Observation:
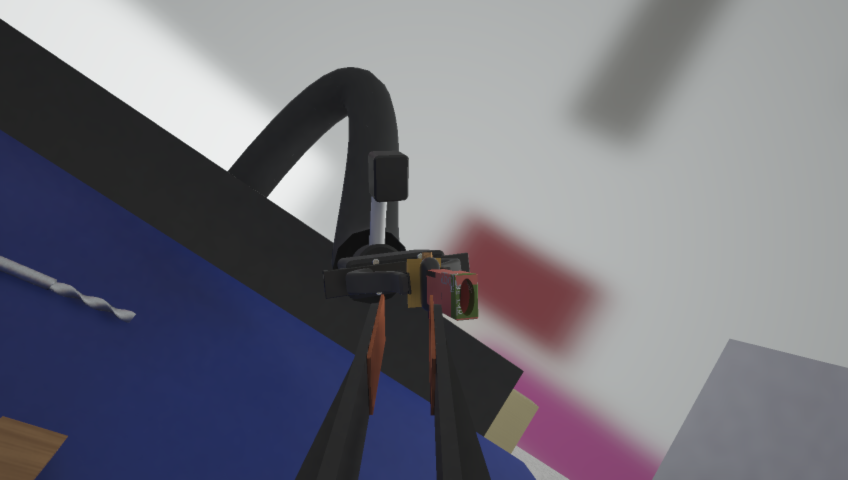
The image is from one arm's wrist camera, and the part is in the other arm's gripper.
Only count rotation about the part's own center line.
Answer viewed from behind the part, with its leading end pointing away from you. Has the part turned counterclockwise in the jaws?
Yes
